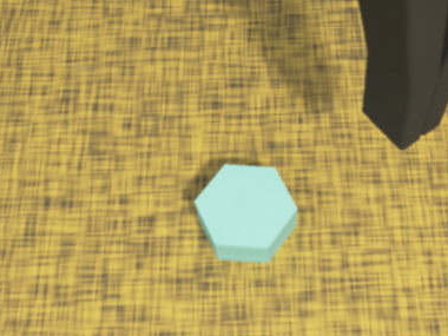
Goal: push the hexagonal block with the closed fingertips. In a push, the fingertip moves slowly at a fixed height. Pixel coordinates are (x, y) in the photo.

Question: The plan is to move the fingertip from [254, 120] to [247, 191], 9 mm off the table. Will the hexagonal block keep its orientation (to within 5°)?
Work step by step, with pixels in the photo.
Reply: In the photo, it goes mostly down.
The center of mass is at [246, 213].
The push's line passes through the center of mass.
Pushing down, through the center of mass, slides it with almost no turn.
Answer: Yes
